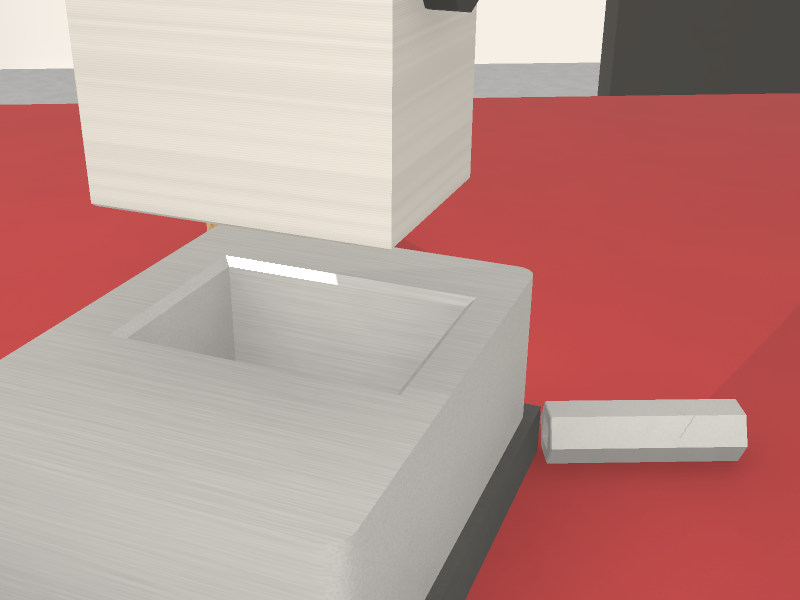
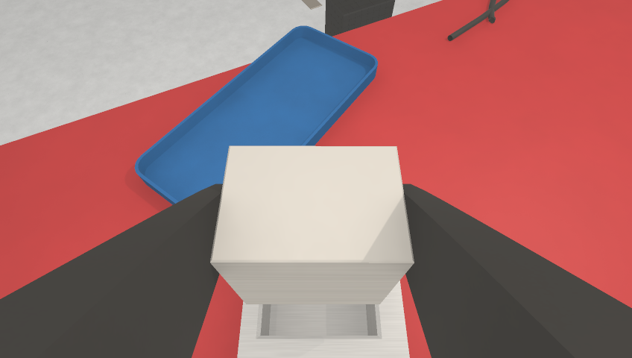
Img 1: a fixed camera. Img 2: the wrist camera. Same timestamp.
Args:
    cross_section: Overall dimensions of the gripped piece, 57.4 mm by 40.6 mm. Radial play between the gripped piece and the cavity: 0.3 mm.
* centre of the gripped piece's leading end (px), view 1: (288, 192)
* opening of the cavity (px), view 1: (300, 315)
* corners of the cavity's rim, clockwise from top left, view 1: (122, 332), (228, 259), (466, 299), (394, 388)
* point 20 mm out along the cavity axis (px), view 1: (297, 224)
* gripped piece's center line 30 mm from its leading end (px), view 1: (281, 26)
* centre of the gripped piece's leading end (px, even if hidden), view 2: (313, 258)
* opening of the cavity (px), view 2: (318, 291)
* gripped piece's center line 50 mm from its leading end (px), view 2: (312, 211)
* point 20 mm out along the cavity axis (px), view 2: (319, 282)
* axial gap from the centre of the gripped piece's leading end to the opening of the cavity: 29.4 mm
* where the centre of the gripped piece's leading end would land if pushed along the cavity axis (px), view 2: (313, 275)
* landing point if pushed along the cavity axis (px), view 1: (294, 334)

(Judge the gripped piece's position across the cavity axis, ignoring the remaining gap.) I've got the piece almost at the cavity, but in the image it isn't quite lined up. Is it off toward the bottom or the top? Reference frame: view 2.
top

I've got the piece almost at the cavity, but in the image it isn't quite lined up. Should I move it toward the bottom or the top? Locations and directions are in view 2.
bottom

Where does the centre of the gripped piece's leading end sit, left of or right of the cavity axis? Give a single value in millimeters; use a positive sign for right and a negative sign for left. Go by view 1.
-1.4

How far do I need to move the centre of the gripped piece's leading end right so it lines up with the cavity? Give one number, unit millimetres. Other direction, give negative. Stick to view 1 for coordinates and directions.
1.4
